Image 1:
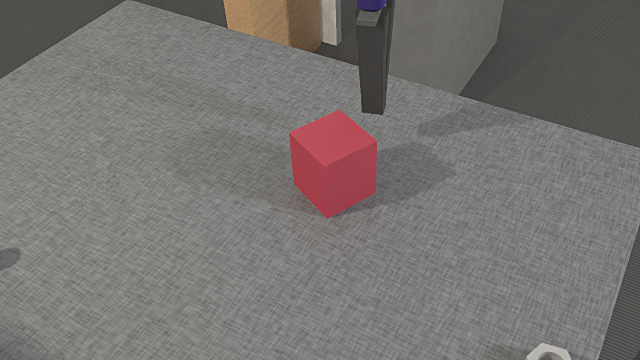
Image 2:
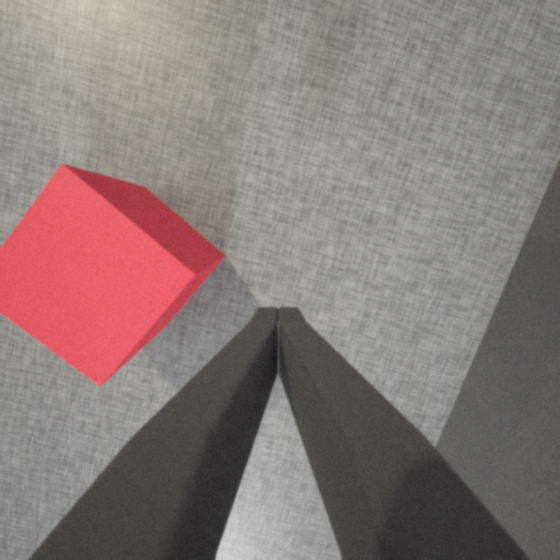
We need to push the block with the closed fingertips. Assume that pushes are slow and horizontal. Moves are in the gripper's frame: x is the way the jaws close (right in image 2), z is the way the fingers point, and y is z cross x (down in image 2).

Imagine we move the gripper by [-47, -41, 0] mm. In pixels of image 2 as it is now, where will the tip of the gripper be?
[166, 240]

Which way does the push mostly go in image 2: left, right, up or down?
left

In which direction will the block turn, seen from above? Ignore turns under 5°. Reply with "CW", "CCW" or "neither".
CCW

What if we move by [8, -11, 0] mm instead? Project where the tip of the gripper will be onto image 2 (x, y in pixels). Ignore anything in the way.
[296, 308]

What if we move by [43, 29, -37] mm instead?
[399, 444]

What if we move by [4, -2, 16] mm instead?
[286, 317]

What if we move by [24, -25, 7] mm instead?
[329, 274]
